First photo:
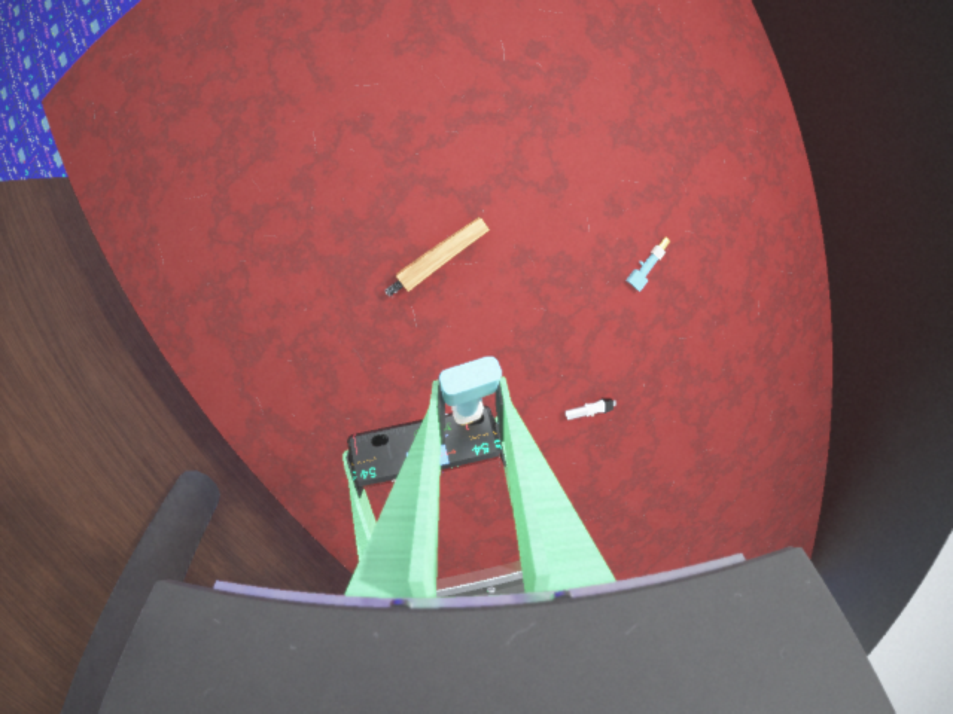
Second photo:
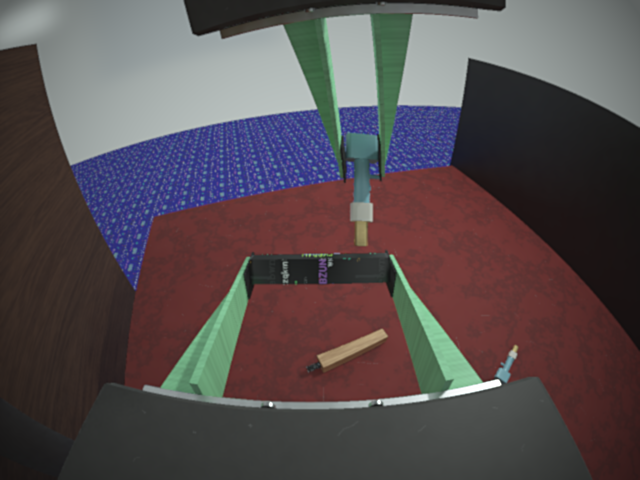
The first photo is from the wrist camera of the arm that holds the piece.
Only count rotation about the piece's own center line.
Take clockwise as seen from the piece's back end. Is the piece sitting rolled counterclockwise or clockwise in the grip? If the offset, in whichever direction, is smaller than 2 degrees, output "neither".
counterclockwise
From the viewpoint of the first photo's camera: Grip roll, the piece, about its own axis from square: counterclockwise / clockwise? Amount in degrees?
16.4 degrees counterclockwise
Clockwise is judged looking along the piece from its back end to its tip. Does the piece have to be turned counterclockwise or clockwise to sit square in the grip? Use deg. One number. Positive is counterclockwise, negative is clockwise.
-16.4
